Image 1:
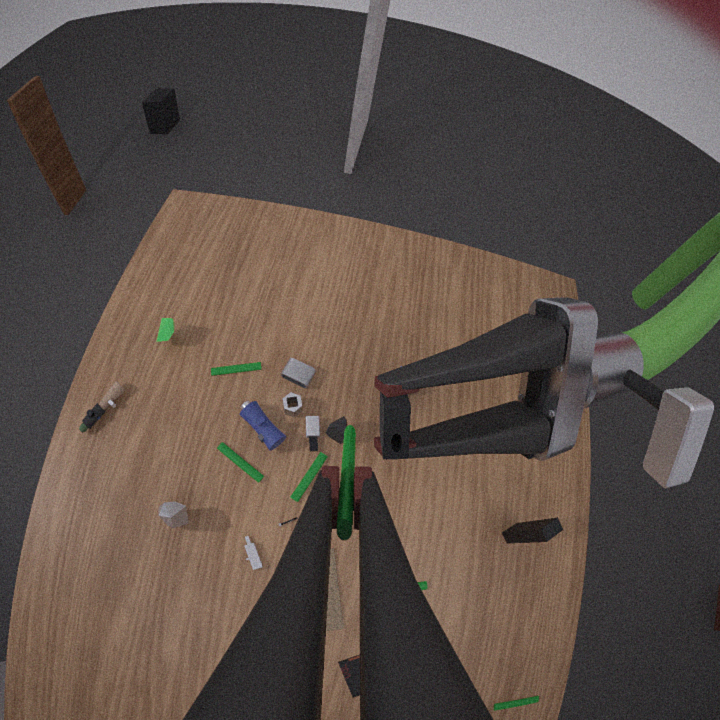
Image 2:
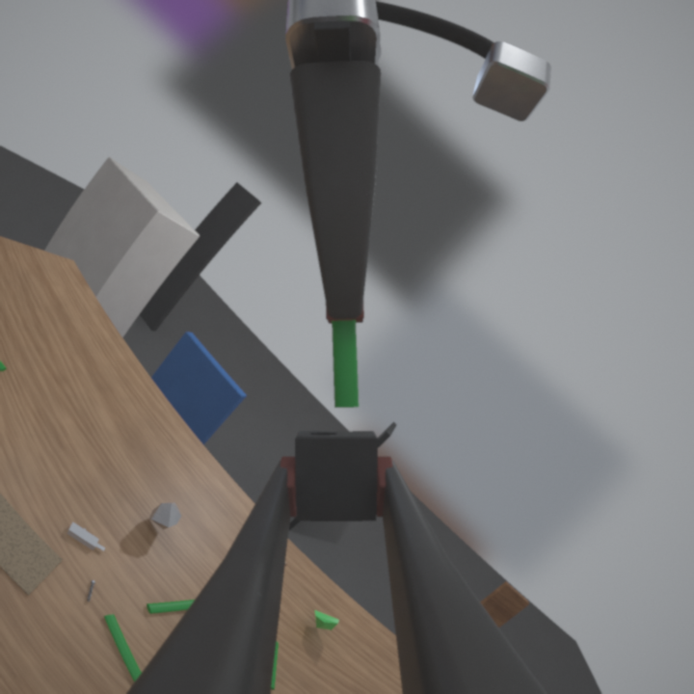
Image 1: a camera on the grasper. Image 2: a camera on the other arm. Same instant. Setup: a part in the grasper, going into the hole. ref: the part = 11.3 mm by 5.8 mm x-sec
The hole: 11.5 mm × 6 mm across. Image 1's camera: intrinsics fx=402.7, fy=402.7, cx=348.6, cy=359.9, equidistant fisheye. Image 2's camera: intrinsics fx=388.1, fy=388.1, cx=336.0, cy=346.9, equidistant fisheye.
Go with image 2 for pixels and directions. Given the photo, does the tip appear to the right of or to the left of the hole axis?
Right

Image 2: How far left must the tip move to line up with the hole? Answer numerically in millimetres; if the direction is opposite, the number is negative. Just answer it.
10.0

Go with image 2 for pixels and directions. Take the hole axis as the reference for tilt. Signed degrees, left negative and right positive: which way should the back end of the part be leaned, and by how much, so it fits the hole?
+2°

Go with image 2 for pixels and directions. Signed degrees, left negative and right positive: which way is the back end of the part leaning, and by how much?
-2°

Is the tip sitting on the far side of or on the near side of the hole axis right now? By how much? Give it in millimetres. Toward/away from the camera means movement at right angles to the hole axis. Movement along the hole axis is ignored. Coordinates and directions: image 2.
24.3 mm to the far side

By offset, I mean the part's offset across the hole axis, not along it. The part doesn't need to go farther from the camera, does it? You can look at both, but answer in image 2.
No, it doesn't.

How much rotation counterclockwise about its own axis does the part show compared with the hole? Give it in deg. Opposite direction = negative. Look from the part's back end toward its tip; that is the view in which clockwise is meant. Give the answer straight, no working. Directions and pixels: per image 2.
-2
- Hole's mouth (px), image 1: [396, 443]
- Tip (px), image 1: [349, 434]
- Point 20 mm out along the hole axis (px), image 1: [400, 463]
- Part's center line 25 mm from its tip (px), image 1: [348, 463]
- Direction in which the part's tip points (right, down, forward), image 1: [0.03, -0.35, 0.94]
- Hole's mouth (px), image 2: [323, 433]
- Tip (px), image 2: [346, 407]
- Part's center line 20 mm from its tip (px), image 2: [345, 363]
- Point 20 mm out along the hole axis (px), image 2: [323, 384]
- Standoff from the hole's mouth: 8.0 mm
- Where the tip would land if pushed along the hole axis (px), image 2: [346, 424]
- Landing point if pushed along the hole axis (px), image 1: [350, 427]
